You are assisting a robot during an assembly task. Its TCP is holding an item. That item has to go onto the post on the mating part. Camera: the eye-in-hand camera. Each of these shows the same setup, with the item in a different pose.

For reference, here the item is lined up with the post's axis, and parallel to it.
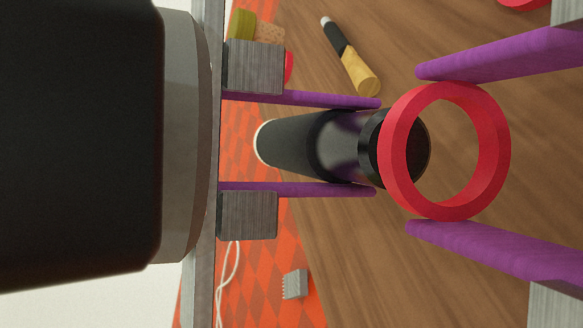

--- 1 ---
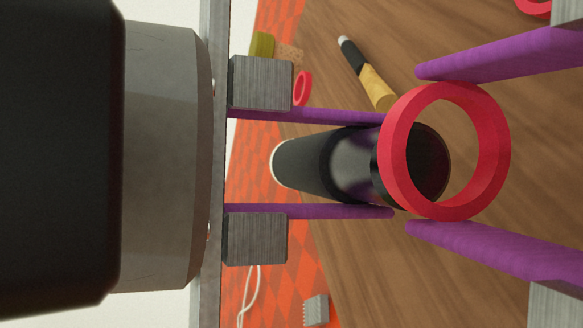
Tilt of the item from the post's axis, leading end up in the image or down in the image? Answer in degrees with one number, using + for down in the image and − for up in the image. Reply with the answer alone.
-3
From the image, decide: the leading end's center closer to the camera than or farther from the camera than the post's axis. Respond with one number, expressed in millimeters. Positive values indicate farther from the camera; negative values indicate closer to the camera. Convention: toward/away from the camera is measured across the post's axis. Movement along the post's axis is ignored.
0.9
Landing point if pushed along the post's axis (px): (419, 151)
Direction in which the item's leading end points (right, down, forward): [-0.29, -0.06, 0.96]
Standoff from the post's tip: 7.1 mm

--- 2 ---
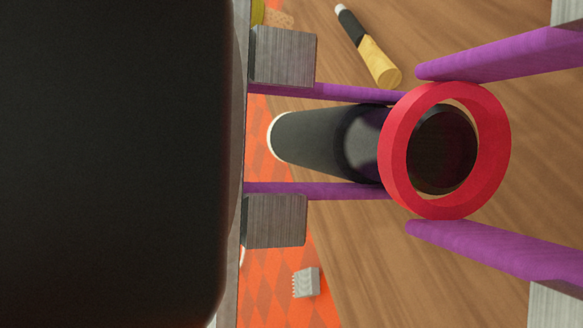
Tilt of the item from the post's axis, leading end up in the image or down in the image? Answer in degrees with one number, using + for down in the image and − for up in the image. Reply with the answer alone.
-5
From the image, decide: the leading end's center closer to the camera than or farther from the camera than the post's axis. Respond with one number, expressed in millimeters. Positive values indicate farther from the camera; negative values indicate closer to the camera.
-4.7
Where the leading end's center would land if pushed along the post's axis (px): (428, 148)
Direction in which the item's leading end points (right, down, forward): [-0.30, -0.18, 0.94]
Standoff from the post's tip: 2.9 mm

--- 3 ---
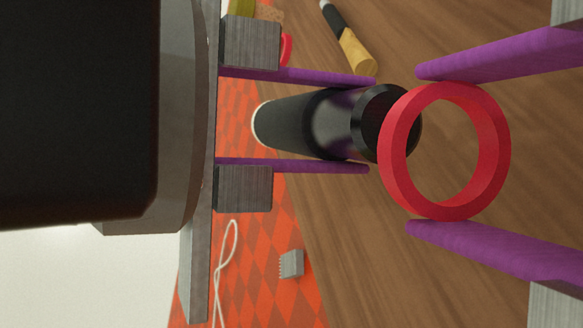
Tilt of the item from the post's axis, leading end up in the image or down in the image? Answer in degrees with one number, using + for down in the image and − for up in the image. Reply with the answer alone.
2
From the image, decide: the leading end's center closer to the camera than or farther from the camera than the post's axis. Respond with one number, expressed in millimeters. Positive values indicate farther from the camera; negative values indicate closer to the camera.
0.6
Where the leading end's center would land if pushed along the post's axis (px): (391, 146)
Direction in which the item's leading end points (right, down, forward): [-0.29, -0.06, 0.96]
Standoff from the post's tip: 18.9 mm
